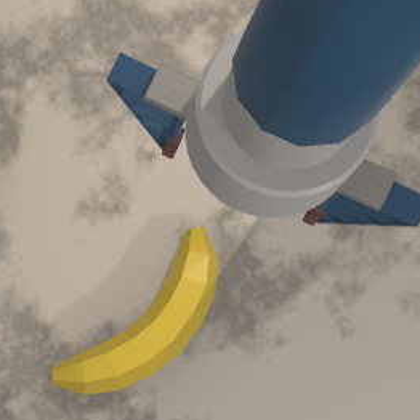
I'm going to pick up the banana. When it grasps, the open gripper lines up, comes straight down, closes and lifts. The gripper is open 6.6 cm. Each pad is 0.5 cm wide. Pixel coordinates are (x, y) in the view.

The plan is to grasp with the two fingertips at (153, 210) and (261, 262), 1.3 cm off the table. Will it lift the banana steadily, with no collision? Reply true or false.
false
